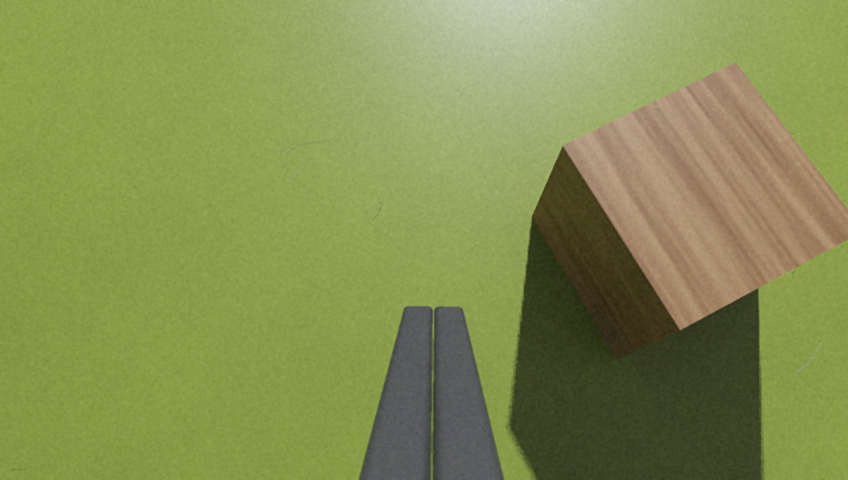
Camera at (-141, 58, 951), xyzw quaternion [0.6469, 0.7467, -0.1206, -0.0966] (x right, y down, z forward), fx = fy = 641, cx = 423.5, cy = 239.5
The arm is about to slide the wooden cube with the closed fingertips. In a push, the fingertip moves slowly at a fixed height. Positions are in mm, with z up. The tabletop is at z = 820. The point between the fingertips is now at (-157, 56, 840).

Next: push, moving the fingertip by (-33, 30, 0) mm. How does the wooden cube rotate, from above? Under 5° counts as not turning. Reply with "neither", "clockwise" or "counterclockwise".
clockwise

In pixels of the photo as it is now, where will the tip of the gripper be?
(617, 186)
